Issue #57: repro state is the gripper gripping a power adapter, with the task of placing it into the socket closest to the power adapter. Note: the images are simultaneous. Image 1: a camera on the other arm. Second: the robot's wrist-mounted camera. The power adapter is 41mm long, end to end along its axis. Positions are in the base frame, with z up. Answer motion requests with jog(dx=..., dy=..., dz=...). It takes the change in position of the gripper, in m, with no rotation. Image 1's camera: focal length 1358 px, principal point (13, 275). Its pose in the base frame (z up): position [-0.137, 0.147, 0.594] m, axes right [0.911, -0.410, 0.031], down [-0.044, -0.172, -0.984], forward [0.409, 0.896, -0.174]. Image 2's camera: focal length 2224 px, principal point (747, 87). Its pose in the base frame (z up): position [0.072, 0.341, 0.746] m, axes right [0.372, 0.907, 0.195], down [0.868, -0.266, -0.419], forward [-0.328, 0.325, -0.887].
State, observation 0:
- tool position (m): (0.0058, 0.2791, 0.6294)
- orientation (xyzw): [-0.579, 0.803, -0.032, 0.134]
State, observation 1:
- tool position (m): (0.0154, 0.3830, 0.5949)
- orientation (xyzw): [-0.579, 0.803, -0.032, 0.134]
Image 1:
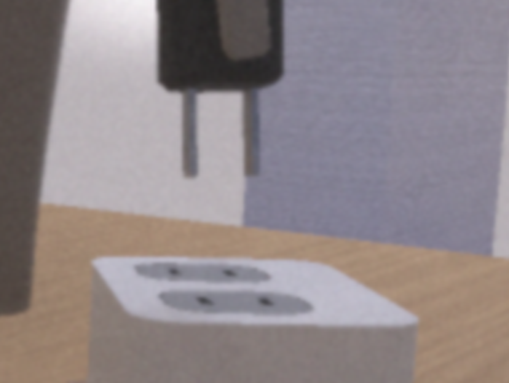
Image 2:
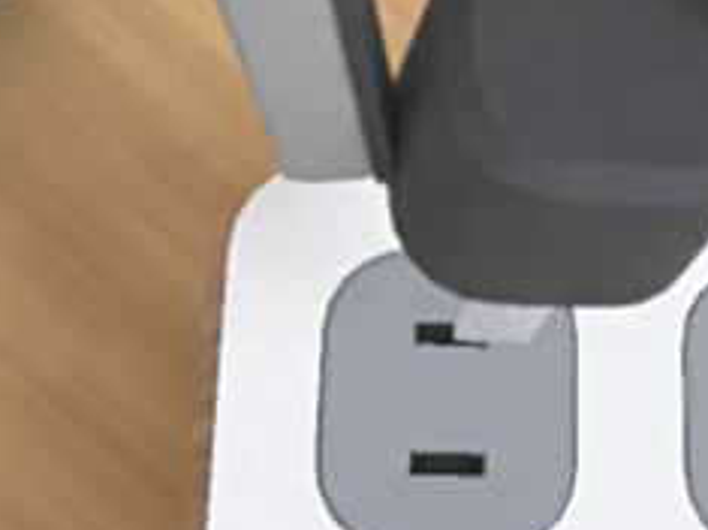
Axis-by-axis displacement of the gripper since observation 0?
(0.0096, 0.1039, -0.0345)

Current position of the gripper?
(0.0154, 0.3830, 0.5949)

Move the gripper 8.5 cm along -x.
jog(dx=-0.0850, dy=0.0000, dz=0.0000)
